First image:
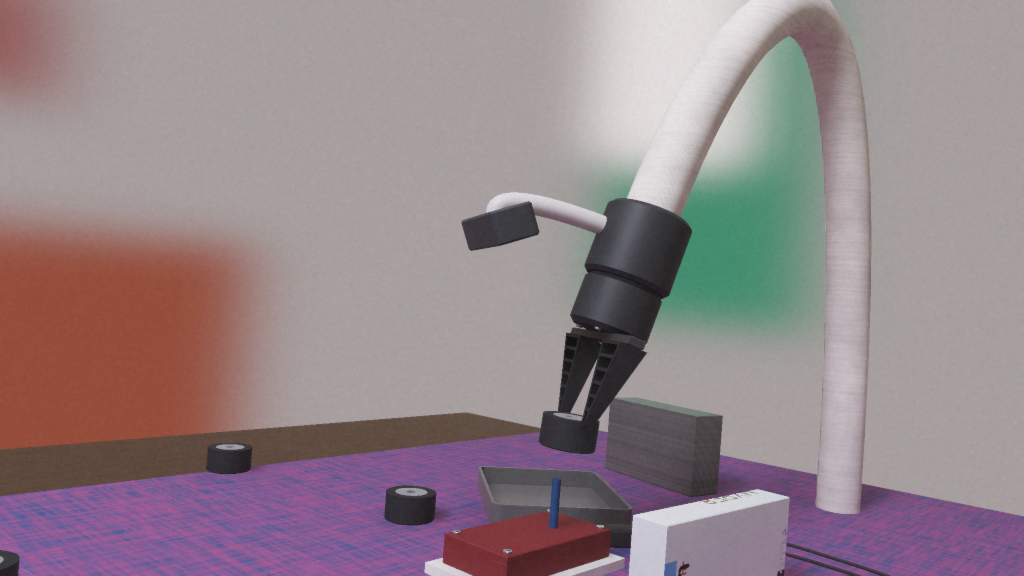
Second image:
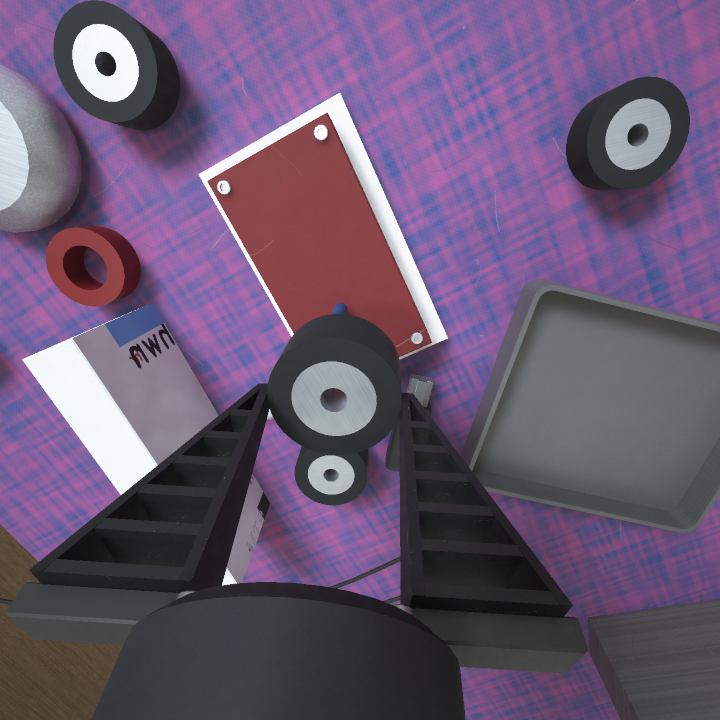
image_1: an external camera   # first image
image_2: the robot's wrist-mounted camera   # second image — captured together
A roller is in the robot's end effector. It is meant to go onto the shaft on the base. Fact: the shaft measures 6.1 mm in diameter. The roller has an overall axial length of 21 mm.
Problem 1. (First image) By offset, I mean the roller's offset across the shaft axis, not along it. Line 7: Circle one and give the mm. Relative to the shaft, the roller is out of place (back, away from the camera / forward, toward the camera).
Back, away from the camera, 7.5 mm
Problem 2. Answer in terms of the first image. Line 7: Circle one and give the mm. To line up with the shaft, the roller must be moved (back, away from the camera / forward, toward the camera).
Forward, toward the camera, 7.5 mm
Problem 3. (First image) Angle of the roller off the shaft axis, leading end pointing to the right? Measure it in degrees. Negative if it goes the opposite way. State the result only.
-5
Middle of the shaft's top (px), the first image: x=556, y=478
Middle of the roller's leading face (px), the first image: x=566, y=447
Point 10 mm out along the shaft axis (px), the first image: x=557, y=464
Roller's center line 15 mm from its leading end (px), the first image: x=570, y=425
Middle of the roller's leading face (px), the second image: x=341, y=368
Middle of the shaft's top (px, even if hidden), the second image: x=333, y=329
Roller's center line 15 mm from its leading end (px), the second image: x=336, y=389
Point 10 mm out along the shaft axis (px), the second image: x=331, y=337
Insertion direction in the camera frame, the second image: [0.02, -0.36, 0.93]
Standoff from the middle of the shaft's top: 21.1 mm
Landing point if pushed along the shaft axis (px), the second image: x=346, y=349
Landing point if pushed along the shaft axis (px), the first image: x=564, y=477
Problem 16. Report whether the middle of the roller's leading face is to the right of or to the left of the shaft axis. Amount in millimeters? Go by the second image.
Right, 6.6 mm
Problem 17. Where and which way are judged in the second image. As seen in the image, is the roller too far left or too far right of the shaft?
Too far right
